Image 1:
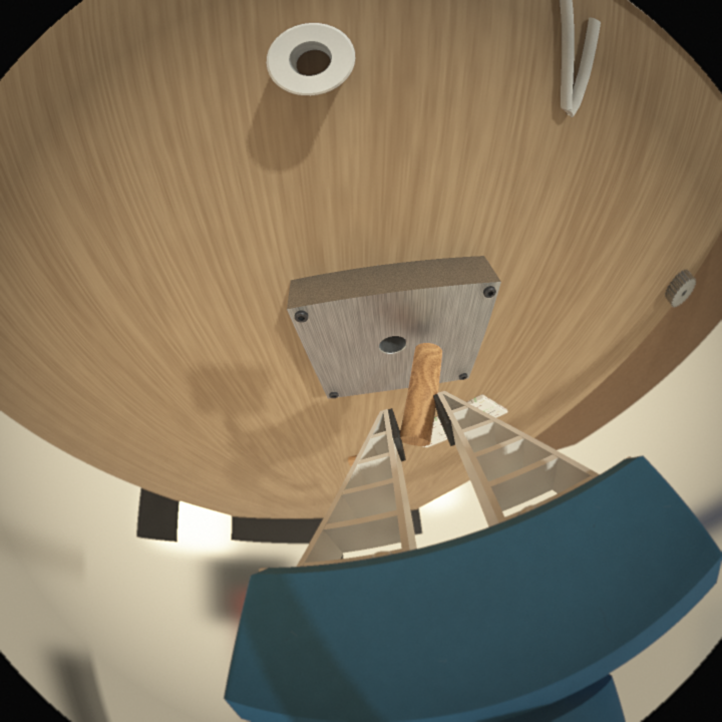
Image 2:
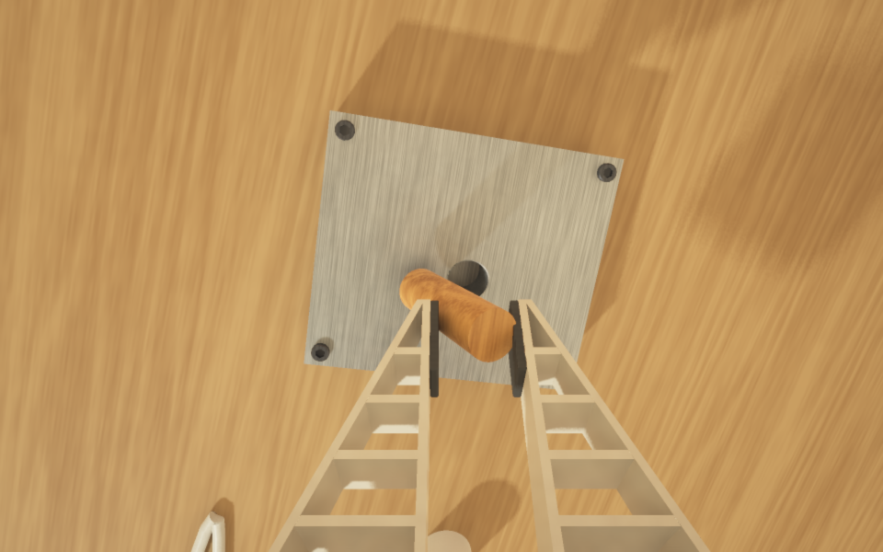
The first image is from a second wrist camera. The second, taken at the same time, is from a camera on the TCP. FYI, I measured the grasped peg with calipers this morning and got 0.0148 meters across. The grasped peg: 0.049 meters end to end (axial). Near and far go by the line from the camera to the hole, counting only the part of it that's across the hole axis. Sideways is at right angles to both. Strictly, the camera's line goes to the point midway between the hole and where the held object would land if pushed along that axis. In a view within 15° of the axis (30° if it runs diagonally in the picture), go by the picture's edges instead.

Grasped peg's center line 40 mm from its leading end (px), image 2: (476, 324)
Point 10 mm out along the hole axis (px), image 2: (472, 288)
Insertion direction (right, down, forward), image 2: [-0.10, -0.25, 0.96]
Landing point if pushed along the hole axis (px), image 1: (424, 337)
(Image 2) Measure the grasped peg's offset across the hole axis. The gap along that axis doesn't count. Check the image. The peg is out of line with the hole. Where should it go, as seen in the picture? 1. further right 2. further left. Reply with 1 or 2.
1
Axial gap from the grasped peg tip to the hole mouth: 9.2 mm
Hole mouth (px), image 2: (467, 281)
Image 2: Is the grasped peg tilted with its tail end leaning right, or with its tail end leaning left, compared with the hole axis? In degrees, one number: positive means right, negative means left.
18
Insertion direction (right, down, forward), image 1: [-0.08, -0.82, 0.56]
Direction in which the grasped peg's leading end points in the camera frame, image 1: [0.24, -0.85, 0.46]
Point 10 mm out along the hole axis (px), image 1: (395, 360)
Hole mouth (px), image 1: (393, 345)
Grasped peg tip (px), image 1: (428, 351)
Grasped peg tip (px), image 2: (419, 289)
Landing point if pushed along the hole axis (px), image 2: (418, 282)
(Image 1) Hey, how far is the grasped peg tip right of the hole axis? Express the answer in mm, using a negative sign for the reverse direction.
18.0
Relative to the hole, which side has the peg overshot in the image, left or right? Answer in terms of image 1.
Right
